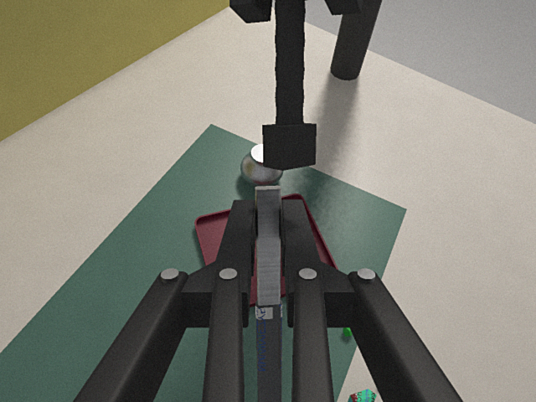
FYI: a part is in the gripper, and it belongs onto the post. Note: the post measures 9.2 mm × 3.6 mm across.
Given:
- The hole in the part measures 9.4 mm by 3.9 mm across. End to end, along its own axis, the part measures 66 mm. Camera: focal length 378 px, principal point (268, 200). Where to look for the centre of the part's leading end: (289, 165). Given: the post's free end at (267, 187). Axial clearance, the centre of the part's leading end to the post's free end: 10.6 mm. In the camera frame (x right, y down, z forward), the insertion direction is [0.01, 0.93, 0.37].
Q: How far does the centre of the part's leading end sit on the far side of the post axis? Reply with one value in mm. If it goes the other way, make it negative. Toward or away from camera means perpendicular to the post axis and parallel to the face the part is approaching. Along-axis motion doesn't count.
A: -8.5
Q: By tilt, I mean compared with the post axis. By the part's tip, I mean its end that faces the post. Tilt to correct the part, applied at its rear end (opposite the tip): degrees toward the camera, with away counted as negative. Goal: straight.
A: 6°
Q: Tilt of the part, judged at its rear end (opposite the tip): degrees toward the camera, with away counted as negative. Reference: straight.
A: -6°
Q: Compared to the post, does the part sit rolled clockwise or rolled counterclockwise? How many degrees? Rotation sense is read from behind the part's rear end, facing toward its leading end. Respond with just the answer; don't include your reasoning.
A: counterclockwise, 35 degrees
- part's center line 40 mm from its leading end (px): (290, 32)
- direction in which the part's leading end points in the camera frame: [0.01, 0.96, 0.27]
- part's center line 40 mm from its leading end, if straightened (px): (291, 31)
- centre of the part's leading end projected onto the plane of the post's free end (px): (289, 196)
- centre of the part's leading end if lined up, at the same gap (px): (267, 159)
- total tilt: 6 degrees
